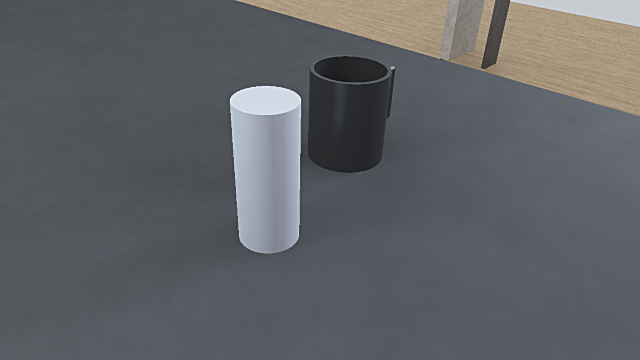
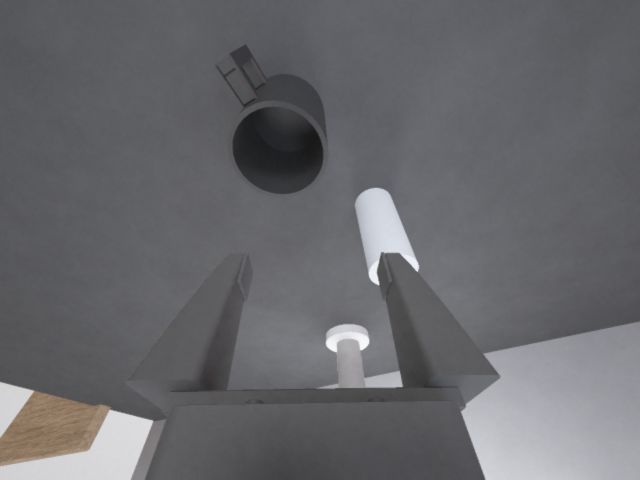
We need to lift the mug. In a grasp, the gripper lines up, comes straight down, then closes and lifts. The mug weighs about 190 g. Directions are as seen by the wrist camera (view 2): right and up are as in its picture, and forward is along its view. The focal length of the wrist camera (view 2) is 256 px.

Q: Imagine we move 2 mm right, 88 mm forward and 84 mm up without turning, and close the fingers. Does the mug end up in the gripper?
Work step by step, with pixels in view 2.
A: Open fingertips: [281, 153] and [356, 153]
Their height above the table: 58 mm
Way in: clear.
The fingers overlap it by 28 mm from their tips.
Width at the pads: 8 mm
Once gripped, the pads press on it head-on.
Weight: about 190 g
Center of mass: [280, 124], 39 mm horizontally from the middle of where it's gripped
The pads can hold that.
Answer: Yes

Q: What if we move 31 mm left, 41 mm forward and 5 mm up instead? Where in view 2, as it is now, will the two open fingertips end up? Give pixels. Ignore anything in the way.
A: [220, 249] and [317, 248]

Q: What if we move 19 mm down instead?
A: [251, 302] and [378, 300]

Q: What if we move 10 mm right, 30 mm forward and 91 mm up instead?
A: [281, 110] and [383, 110]

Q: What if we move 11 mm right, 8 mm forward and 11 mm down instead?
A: [276, 283] and [395, 282]

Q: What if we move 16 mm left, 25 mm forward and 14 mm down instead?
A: [235, 282] and [342, 281]

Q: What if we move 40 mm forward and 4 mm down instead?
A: [267, 262] and [364, 262]

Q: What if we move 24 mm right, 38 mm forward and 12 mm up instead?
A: [303, 239] and [401, 239]

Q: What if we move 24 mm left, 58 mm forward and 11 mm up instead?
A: [239, 239] and [327, 239]
